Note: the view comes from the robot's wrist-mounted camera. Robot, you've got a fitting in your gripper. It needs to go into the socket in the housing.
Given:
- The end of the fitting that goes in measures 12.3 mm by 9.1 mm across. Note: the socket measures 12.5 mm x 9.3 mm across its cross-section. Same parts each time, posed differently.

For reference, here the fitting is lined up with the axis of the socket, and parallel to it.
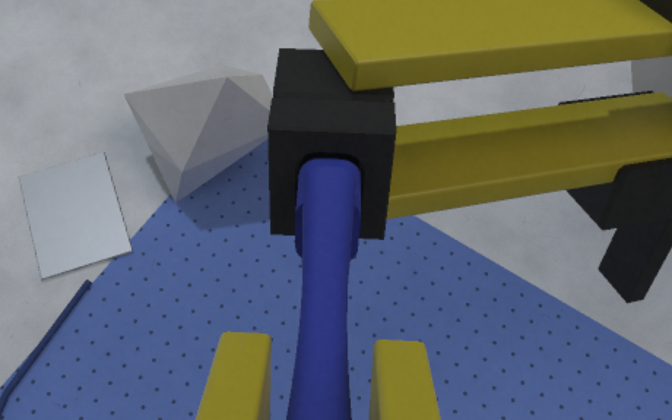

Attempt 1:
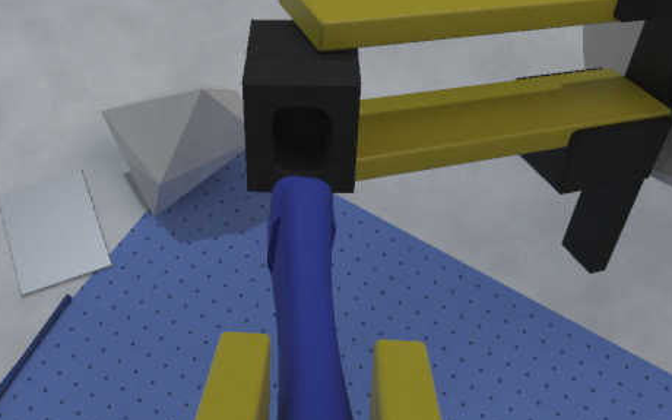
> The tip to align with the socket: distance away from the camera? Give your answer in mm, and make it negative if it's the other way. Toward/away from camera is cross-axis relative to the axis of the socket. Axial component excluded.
-4.4
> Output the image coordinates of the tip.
(299, 208)
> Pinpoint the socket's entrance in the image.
(301, 141)
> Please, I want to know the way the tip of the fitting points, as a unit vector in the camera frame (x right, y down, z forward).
[-0.03, -0.59, 0.81]

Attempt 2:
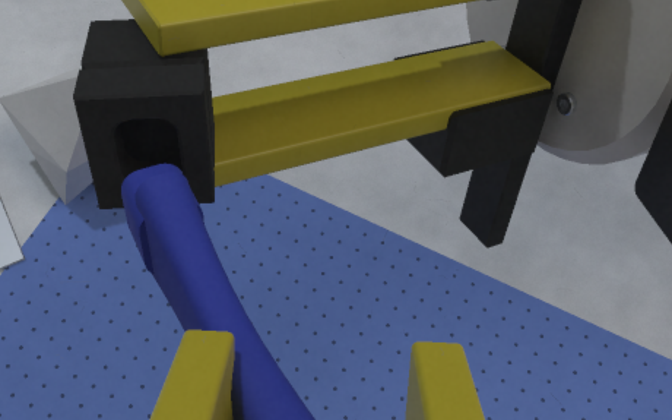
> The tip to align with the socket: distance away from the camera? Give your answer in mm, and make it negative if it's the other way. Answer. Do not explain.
-2.5
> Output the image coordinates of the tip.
(153, 197)
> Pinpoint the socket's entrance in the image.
(148, 155)
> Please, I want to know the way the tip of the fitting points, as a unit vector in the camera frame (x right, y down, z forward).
[-0.43, -0.62, 0.66]

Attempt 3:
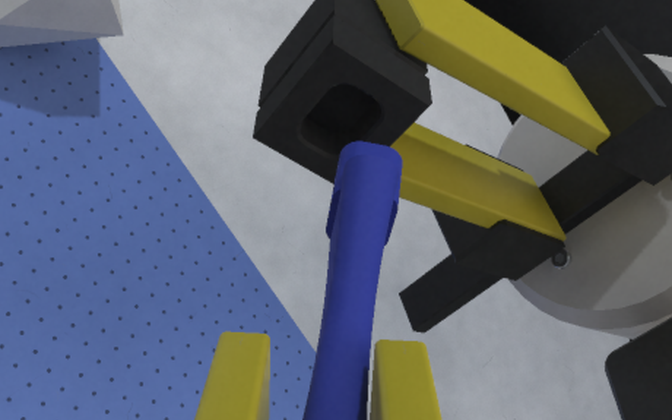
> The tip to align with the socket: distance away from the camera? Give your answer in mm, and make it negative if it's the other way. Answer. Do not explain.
-3.0
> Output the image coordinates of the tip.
(367, 172)
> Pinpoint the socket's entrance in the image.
(340, 122)
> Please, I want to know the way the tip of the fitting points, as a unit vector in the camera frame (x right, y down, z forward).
[0.16, -0.72, 0.67]

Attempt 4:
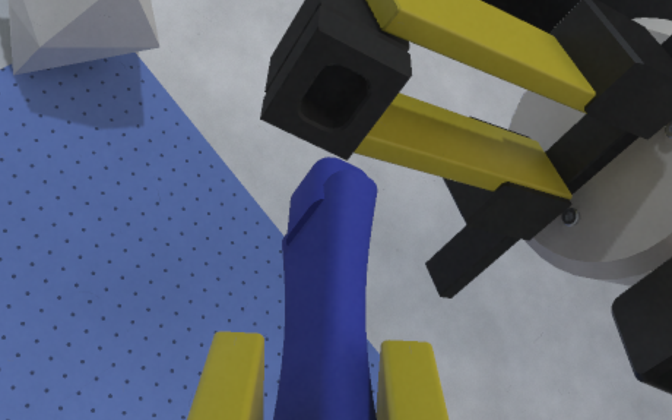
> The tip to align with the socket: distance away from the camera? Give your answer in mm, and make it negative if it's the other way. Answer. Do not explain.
0.0
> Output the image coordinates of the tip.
(329, 189)
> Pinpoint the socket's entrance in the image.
(333, 99)
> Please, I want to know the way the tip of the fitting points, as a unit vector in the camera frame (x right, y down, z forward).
[0.06, -0.66, 0.75]

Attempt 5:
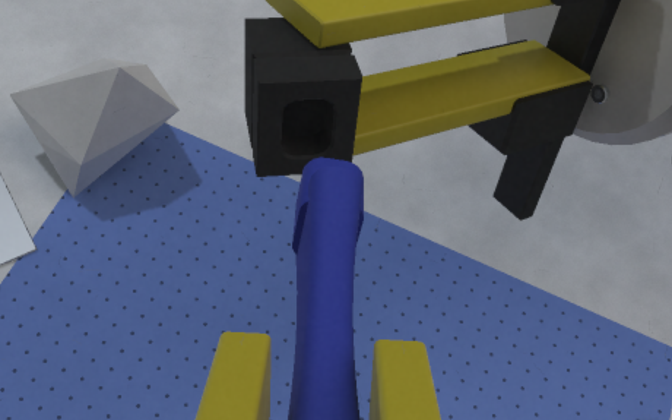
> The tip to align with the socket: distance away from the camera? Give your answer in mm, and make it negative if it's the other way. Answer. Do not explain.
+7.5
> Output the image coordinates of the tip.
(329, 189)
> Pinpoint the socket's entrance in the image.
(307, 130)
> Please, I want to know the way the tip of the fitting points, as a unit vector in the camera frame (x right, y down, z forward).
[0.06, -0.66, 0.75]

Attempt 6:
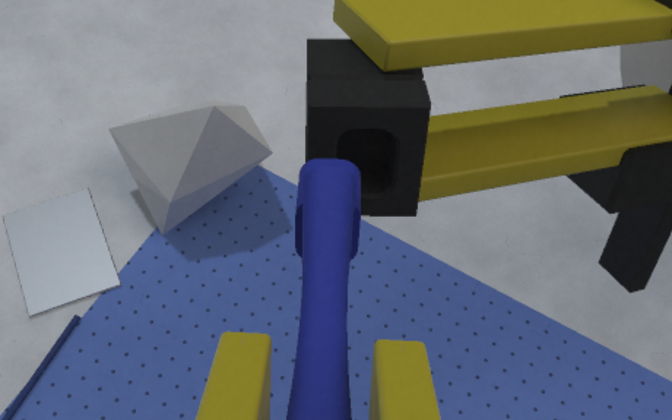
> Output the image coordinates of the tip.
(329, 189)
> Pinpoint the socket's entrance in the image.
(365, 164)
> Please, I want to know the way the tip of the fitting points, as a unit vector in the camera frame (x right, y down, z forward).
[0.06, -0.66, 0.75]

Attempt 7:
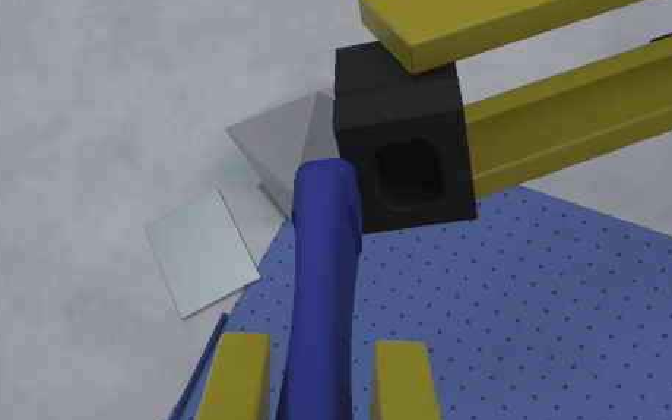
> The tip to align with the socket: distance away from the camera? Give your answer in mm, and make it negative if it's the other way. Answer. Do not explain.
-2.0
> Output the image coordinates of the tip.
(329, 189)
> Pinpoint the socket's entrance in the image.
(408, 176)
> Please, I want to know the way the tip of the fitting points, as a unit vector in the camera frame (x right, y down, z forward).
[0.06, -0.66, 0.75]
